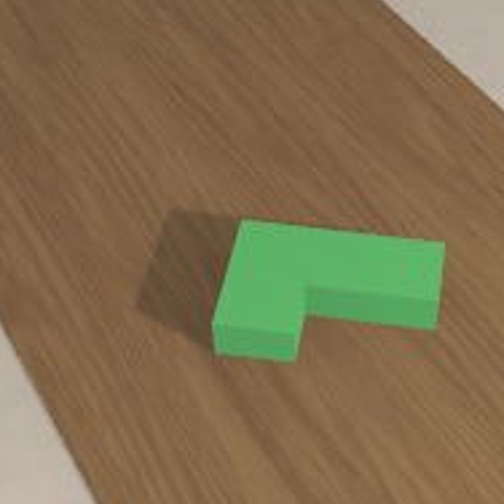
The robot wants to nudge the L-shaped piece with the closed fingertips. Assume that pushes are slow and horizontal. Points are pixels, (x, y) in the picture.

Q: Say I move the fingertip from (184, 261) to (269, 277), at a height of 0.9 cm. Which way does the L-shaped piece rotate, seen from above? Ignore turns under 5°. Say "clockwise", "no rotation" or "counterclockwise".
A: no rotation
